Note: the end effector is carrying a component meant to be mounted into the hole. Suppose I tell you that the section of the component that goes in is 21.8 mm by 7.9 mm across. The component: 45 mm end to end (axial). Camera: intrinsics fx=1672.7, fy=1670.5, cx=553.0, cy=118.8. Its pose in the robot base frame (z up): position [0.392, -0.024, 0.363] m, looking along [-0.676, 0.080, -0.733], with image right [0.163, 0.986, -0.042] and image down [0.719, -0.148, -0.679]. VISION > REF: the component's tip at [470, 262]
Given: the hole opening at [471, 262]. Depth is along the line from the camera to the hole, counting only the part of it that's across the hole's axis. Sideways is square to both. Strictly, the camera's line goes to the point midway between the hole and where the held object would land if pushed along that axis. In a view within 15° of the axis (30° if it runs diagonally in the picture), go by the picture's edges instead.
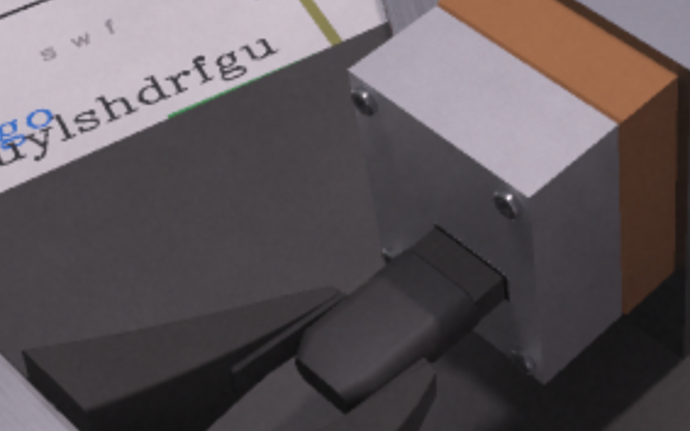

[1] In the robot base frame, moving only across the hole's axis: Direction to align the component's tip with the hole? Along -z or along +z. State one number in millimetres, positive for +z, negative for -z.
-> 0.0
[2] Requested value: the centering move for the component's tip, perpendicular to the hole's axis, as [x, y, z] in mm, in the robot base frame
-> [0.1, 0.0, 0.0]
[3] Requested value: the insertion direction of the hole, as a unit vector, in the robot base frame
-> [-0.60, 0.80, 0.00]
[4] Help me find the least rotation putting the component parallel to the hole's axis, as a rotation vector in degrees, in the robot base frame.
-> [0, 0, 0]
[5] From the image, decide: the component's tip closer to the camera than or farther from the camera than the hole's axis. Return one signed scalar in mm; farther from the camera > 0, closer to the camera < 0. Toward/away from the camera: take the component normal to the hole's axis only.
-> 0.0
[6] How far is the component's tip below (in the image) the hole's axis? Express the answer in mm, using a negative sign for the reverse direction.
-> 0.0
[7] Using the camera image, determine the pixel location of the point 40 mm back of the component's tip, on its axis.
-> [337, 372]
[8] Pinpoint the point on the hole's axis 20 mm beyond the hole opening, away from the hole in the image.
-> [406, 315]
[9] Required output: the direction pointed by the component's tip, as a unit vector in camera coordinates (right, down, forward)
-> [0.69, -0.55, 0.47]
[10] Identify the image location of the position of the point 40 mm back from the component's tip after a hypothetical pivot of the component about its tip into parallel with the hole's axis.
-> [337, 372]
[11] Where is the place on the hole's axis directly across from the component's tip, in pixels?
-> [470, 262]
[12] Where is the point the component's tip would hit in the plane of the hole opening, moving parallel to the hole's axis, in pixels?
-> [471, 262]
